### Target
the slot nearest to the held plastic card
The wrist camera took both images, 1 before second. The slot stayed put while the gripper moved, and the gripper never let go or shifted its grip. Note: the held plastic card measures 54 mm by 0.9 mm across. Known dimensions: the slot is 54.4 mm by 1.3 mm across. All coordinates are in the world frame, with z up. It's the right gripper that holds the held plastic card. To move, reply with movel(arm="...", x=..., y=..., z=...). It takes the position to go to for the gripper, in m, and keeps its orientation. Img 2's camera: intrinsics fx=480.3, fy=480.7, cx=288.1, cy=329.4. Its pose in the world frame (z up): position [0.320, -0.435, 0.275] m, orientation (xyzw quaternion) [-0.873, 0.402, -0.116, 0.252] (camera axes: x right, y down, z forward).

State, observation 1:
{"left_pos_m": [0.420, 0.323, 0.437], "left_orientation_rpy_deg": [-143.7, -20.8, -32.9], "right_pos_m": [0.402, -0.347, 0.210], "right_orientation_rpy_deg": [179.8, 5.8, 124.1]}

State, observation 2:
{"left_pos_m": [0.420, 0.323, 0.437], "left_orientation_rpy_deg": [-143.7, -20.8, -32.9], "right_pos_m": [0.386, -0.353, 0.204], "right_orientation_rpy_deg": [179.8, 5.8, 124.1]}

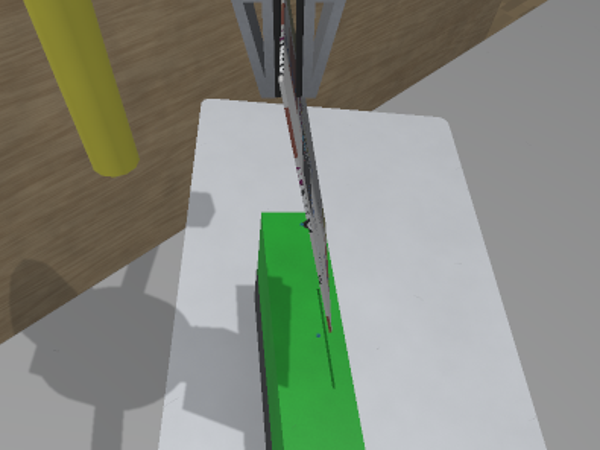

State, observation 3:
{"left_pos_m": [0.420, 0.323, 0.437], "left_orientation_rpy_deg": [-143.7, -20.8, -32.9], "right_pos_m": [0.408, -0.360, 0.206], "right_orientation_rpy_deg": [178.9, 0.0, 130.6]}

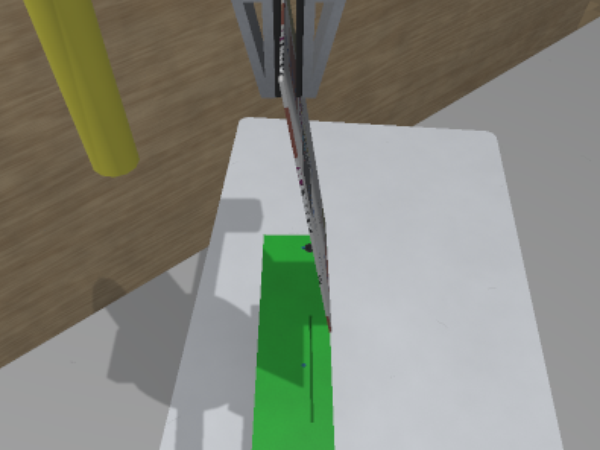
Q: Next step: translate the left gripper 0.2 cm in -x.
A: movel(arm="left", x=0.418, y=0.323, z=0.437)
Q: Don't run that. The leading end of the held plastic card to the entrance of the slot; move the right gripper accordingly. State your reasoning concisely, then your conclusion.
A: Now at [0.408, -0.360, 0.206]
Move by [-0.011, -0.004, -0.053]
x: 0.408 - 0.011 = 0.397
y: -0.360 - 0.004 = -0.364
z: 0.206 - 0.053 = 0.153
Final answer: movel(arm="right", x=0.397, y=-0.364, z=0.153)
